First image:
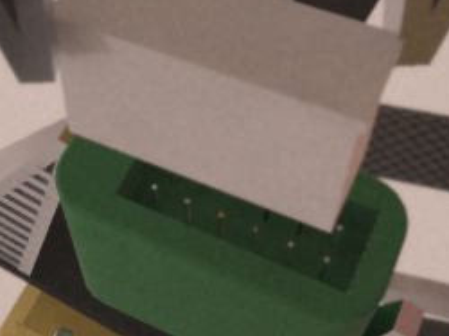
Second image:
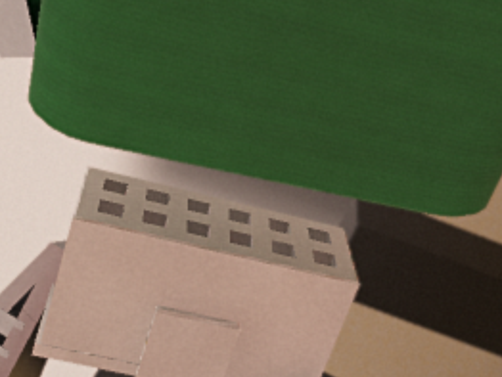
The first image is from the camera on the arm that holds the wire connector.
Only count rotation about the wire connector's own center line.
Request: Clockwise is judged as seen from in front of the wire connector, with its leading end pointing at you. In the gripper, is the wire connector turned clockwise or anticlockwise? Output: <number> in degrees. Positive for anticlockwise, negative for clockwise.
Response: 28

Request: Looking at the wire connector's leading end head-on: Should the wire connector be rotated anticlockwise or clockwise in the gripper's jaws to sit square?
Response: Clockwise

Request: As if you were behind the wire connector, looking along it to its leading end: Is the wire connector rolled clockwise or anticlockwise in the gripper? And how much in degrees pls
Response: 28° clockwise

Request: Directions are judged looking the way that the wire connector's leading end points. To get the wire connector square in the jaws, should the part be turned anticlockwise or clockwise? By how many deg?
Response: 28° anticlockwise
